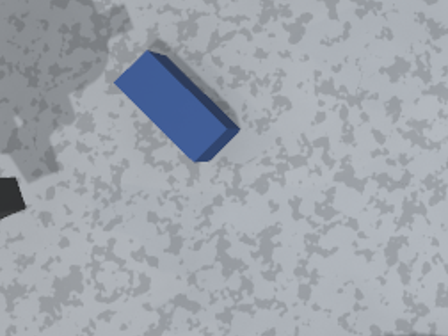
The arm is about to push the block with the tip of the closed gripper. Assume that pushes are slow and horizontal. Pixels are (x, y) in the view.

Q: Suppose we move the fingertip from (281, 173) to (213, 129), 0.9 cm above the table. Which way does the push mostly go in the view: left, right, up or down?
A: left

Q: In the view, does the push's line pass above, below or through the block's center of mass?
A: Through it

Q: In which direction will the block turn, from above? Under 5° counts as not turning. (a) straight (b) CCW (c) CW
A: a
